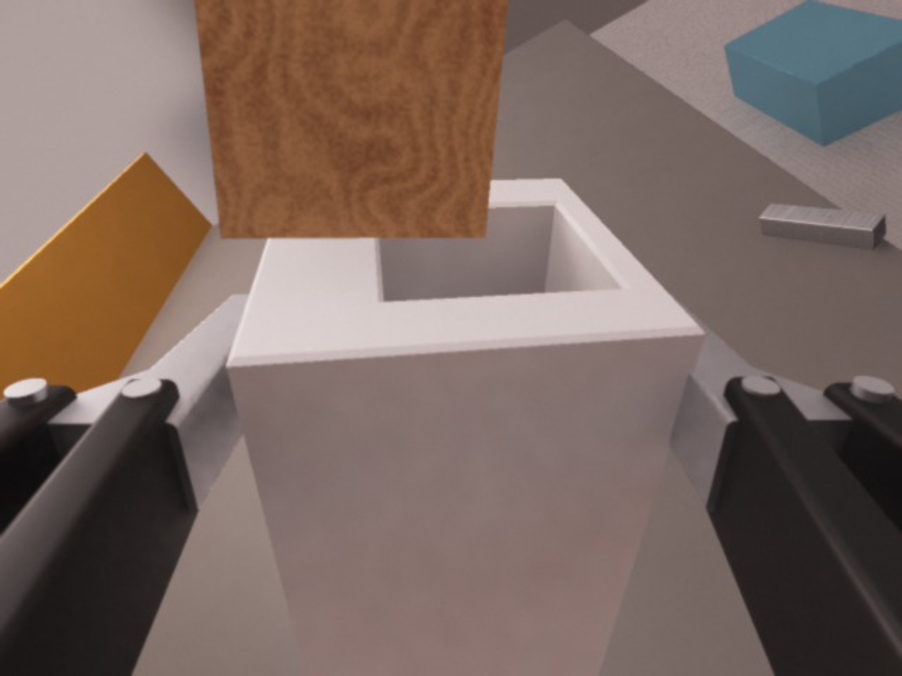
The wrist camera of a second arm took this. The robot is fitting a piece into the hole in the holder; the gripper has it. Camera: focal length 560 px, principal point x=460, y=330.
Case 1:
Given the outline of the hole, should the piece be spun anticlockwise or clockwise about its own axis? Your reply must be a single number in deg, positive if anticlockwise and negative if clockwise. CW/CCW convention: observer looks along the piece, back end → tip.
-7
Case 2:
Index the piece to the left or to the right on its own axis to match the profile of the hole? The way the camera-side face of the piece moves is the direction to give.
Left
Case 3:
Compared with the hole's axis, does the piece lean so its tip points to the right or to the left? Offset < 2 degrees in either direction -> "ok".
Left
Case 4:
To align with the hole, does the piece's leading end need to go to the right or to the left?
Right
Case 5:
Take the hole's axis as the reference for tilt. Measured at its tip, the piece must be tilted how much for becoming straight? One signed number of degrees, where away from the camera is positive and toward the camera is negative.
+8°
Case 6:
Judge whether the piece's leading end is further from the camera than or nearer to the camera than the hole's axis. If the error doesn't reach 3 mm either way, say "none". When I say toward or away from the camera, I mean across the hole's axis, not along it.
none
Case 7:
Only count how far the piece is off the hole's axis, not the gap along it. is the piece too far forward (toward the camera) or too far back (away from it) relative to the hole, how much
too far forward, 1.6 mm
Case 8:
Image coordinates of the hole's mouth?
x=485, y=241
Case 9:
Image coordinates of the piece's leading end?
x=348, y=207
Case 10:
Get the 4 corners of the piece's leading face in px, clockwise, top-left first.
x=240, y=183, x=430, y=187, x=485, y=237, x=220, y=239
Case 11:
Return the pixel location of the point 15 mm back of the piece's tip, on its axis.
x=347, y=115
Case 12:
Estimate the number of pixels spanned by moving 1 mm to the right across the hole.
5.3
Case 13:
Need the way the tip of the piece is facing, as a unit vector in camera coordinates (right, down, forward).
[-0.07, 0.90, 0.42]
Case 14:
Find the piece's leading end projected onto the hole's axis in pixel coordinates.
x=486, y=203
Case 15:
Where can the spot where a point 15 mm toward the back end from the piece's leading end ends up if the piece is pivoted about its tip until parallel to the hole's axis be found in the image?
x=340, y=117
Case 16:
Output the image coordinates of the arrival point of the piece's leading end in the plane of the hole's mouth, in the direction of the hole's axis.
x=352, y=246
